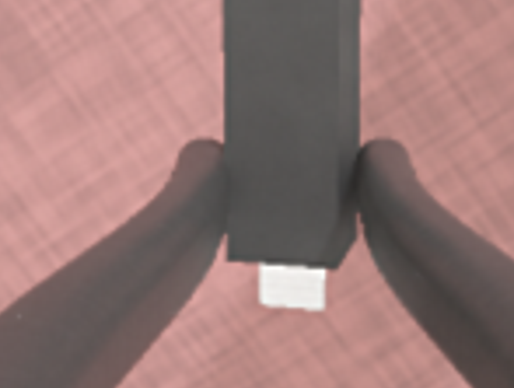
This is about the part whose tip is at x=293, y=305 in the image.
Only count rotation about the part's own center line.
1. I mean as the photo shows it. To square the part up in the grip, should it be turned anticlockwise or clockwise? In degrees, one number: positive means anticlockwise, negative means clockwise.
14
